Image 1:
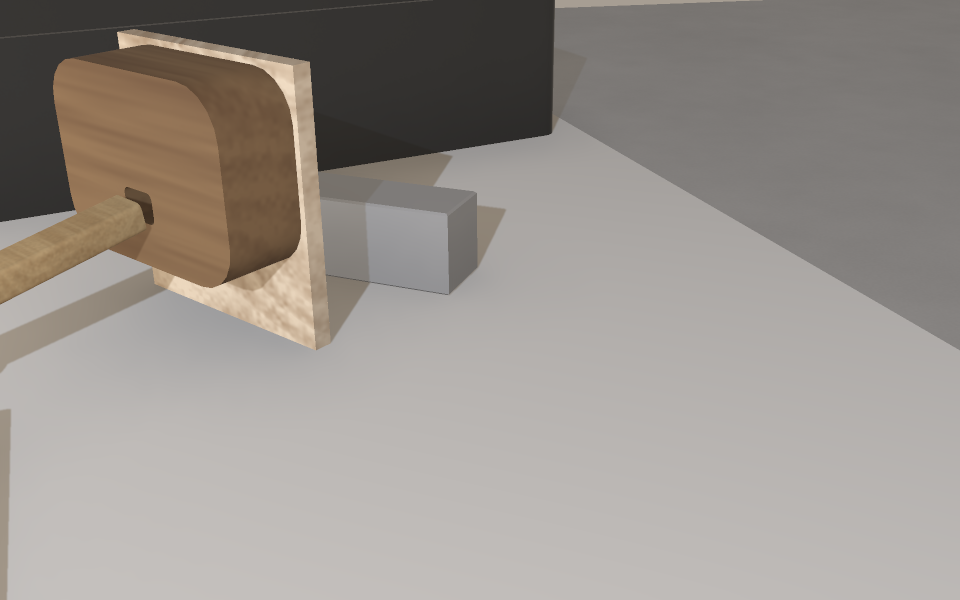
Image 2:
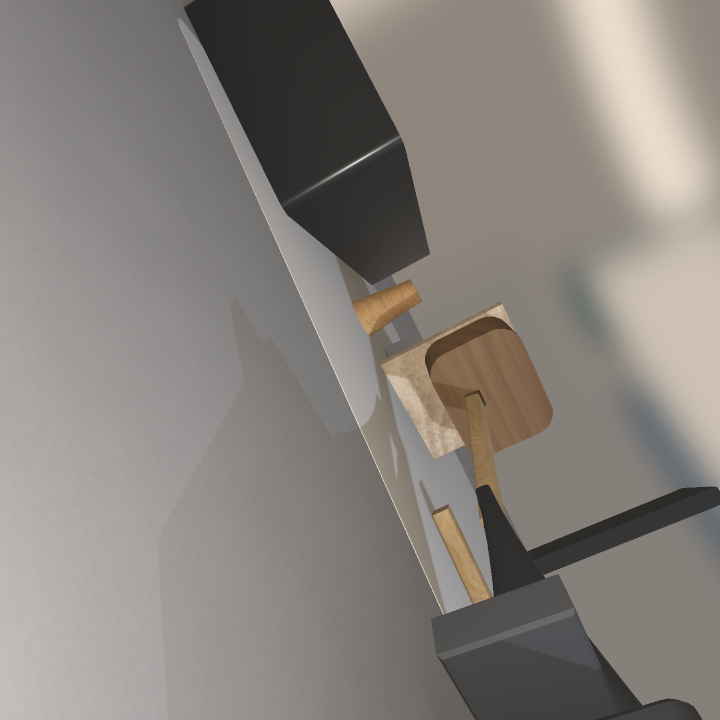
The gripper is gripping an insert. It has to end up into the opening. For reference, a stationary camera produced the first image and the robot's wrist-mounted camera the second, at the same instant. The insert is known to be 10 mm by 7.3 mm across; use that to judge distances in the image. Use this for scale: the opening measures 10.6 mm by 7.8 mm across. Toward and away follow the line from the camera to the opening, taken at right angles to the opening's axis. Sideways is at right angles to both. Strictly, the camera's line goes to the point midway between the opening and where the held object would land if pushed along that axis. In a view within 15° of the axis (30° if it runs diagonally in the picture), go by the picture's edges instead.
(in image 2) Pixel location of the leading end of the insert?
(474, 403)
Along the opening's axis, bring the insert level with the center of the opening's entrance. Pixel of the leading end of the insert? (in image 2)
(473, 401)
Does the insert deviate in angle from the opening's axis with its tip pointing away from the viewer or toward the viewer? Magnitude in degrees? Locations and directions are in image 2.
0°
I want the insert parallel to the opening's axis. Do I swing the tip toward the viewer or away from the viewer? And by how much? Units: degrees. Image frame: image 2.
0°
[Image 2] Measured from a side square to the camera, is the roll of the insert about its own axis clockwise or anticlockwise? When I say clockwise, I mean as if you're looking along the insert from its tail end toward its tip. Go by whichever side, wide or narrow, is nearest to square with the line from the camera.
Anticlockwise
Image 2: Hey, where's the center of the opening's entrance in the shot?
(475, 400)
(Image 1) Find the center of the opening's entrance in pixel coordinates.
(139, 205)
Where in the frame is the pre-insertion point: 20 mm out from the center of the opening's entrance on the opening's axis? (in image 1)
(61, 230)
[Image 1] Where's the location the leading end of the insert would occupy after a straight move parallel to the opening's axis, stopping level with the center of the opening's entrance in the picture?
(139, 209)
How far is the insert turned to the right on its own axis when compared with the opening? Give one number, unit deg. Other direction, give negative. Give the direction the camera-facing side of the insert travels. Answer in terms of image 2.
3
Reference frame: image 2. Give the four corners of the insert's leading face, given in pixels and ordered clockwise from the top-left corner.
(463, 397), (478, 392), (485, 409), (471, 413)
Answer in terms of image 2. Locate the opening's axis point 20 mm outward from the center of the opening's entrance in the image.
(485, 419)
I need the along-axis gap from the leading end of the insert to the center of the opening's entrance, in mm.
2.4
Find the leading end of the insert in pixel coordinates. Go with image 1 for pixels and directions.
(130, 212)
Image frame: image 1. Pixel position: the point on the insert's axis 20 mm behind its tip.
(55, 249)
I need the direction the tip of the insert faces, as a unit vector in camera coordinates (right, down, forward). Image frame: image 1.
[0.61, -0.46, 0.64]
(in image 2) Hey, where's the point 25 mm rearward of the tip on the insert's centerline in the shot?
(479, 432)
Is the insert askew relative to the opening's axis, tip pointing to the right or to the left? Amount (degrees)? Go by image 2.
9° right
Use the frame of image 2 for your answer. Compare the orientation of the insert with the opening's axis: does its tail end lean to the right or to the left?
Left
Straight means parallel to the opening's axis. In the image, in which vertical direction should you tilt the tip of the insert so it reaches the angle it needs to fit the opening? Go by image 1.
Down
